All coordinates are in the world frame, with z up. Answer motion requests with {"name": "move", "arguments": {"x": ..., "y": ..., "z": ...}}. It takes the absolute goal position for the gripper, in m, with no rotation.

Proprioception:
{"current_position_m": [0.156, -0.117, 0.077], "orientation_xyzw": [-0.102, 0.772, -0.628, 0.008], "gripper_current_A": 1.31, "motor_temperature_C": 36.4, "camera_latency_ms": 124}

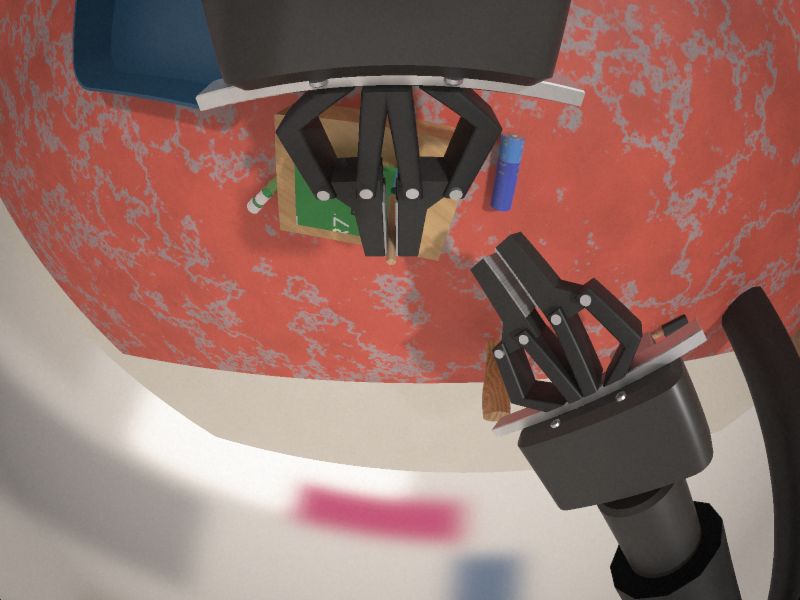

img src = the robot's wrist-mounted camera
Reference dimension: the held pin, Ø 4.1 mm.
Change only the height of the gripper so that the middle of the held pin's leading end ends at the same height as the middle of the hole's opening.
{"name": "move", "arguments": {"x": 0.156, "y": -0.117, "z": 0.072}}
